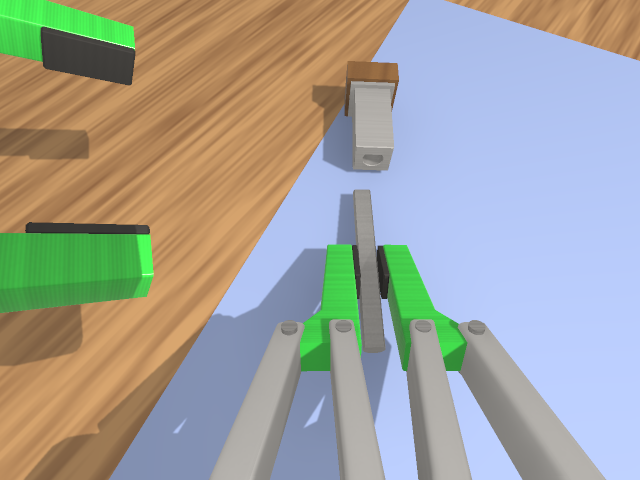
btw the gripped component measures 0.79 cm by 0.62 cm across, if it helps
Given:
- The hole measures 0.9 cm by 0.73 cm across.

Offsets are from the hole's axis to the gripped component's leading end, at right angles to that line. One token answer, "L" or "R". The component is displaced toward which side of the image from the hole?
L
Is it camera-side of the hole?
No.
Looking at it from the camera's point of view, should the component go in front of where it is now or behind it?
front
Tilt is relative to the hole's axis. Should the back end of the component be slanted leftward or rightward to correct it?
It should be slanted leftward.
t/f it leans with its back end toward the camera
true
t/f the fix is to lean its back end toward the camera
false
